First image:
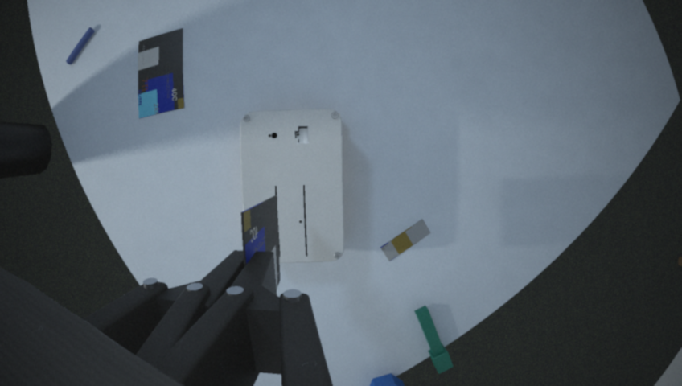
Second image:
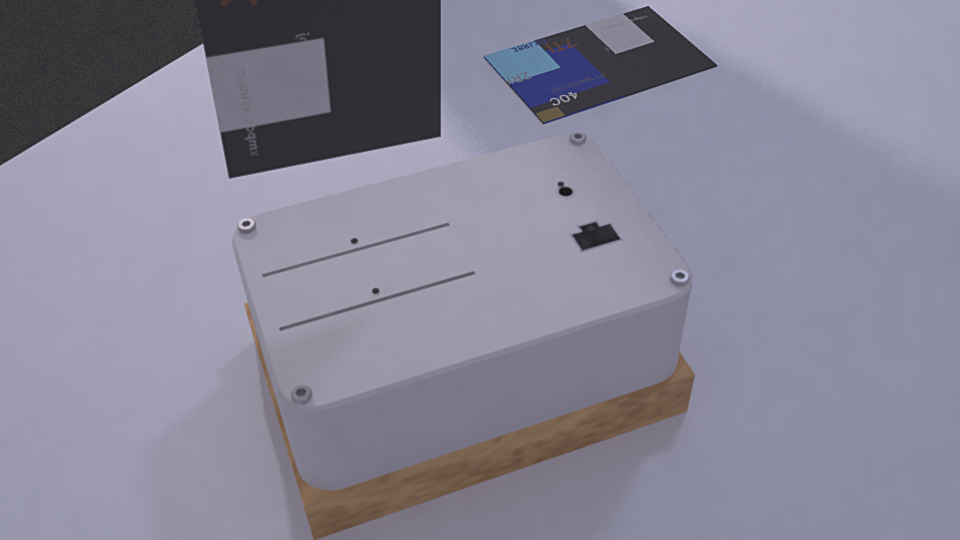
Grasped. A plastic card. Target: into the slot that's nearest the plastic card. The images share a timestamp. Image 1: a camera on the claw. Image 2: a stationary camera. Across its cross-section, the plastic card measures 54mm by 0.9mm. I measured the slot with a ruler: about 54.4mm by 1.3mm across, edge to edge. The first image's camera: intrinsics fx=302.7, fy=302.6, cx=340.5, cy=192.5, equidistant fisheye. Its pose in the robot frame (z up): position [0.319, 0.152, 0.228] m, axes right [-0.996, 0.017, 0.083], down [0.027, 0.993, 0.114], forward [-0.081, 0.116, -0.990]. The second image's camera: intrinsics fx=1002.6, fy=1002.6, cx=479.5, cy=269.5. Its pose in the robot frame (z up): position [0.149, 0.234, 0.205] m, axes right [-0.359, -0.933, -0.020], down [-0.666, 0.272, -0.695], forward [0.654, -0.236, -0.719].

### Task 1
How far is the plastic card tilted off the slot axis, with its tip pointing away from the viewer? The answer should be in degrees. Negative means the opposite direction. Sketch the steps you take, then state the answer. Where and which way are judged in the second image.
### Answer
If it were straight, the plastic card would be seen about 51° from end-on
It's seen about 52° from end-on
Its rear end leans 52 - 51 = 1° away from the viewer, so its tip points toward the viewer
=> -1
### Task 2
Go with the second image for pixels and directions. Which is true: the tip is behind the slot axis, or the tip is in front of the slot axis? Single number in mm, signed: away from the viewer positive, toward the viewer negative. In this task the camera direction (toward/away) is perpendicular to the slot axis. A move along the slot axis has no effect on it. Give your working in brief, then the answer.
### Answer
The second image: tip at (337, 156), slot at (357, 249)
The first image: tip at (277, 238), slot at (277, 222)
Let g be the gap along the axis, d the offset away from the second image's camera, and s the offset to the right in the second image
s ≈ -1.5 mm
In the second image it looks 23.5 mm out along the axis: 0.72 g + 0.7 d = 23.5
In the first image it looks 5.3 mm across the axis (right is positive): -0.92 d - 0.39 s = 5.3
Solving: g = 37.6 mm, d = -5.1 mm
=> -5.1
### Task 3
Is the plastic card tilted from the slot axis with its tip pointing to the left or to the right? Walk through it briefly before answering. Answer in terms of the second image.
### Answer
Tip at (337, 156)
30 mm back along its center line: (328, 52)
If it were straight, that would be at (321, 54)
The difference has a component of 6.9 px to the right
At about 4.42 px/mm, that's 6.9 / 4.42 = 1.6 mm
Its rear end leans asin(1.6 / 30) = 3° that way, so its tip points to the left
=> left
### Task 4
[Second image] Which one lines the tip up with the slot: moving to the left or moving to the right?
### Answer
right
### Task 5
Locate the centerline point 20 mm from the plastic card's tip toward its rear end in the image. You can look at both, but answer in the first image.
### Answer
(273, 245)
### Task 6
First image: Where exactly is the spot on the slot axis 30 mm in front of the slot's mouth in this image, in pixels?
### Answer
(271, 231)
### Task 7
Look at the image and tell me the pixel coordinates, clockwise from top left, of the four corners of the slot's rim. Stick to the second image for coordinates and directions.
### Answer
(265, 273), (445, 223), (446, 226), (266, 276)
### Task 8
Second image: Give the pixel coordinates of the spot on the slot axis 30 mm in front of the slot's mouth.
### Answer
(345, 167)
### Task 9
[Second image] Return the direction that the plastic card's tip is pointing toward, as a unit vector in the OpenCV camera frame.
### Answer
[-0.03, 0.71, 0.70]
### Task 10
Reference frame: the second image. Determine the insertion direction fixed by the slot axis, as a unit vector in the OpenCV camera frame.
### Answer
[0.02, 0.69, 0.72]
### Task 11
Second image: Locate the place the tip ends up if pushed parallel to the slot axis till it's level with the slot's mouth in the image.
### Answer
(354, 262)
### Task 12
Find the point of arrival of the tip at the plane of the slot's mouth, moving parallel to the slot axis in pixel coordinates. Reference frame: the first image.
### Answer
(283, 225)
